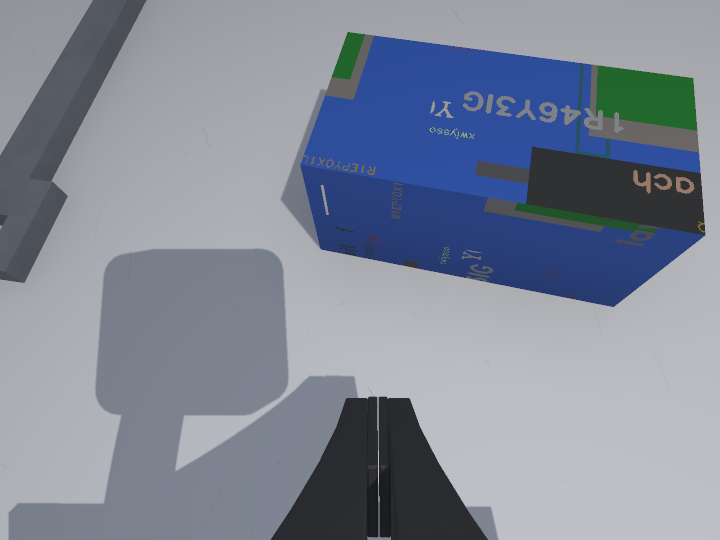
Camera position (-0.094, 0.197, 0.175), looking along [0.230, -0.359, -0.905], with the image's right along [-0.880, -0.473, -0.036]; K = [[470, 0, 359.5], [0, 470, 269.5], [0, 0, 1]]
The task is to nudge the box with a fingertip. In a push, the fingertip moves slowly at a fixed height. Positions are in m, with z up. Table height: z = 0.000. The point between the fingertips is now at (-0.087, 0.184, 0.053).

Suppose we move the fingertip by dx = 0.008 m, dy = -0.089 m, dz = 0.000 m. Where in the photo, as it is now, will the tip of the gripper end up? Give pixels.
(483, 157)

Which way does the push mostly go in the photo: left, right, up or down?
up

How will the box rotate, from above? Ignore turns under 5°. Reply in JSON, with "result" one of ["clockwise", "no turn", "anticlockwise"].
{"result": "no turn"}

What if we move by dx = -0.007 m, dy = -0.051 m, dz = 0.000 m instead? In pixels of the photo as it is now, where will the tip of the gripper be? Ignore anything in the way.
(481, 273)

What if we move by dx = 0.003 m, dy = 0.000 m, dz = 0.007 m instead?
(367, 416)

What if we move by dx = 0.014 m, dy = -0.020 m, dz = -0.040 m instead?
(368, 368)

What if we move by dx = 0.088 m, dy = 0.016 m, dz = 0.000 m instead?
(73, 323)

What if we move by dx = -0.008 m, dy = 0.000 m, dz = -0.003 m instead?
(404, 442)
